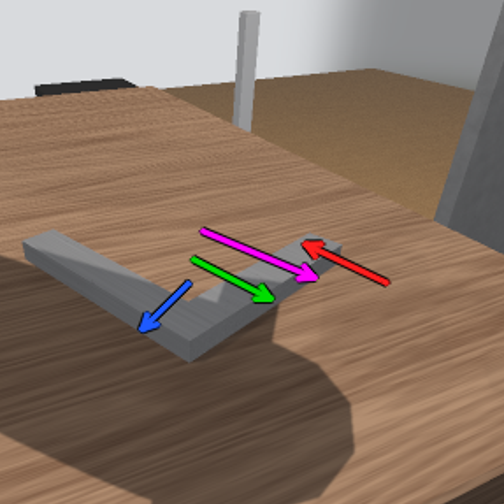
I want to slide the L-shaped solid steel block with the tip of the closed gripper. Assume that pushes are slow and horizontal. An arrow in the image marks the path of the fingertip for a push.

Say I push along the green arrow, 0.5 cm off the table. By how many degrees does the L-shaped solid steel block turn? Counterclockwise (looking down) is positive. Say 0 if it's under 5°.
-11
